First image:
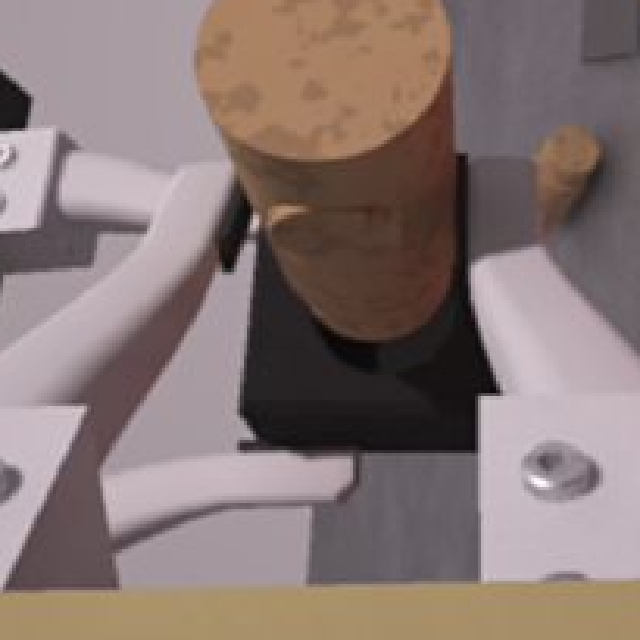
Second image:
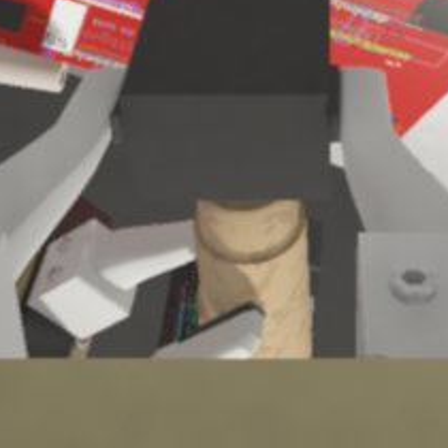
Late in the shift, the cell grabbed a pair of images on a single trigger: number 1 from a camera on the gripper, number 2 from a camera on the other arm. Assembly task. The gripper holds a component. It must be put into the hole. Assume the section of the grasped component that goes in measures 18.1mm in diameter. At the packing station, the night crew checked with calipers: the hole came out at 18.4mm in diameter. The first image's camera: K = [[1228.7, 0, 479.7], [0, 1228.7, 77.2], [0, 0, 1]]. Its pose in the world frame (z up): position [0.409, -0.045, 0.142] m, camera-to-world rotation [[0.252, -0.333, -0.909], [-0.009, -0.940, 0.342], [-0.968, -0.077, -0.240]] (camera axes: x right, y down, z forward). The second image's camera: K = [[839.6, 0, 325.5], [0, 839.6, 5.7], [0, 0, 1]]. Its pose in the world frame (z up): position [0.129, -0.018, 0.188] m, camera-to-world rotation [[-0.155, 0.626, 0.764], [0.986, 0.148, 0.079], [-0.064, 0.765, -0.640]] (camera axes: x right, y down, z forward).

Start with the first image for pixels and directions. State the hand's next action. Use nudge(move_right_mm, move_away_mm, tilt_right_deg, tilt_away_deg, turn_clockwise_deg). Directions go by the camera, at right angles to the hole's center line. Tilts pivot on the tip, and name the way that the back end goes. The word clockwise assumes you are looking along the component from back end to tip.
nudge(0.1, 0.0, 0, 0, 0)
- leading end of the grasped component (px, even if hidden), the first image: (377, 270)
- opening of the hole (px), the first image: (385, 302)
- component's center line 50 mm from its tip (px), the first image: (325, 60)
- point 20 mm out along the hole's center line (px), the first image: (371, 244)
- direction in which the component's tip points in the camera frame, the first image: [0.02, 0.50, 0.87]
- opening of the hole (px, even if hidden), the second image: (242, 125)
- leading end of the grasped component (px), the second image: (245, 173)
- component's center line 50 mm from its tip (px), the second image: (260, 342)
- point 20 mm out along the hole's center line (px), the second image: (248, 206)
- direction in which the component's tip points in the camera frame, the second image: [-0.01, -0.82, -0.57]
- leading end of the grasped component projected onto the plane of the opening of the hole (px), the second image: (242, 125)
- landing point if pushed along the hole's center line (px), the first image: (385, 302)
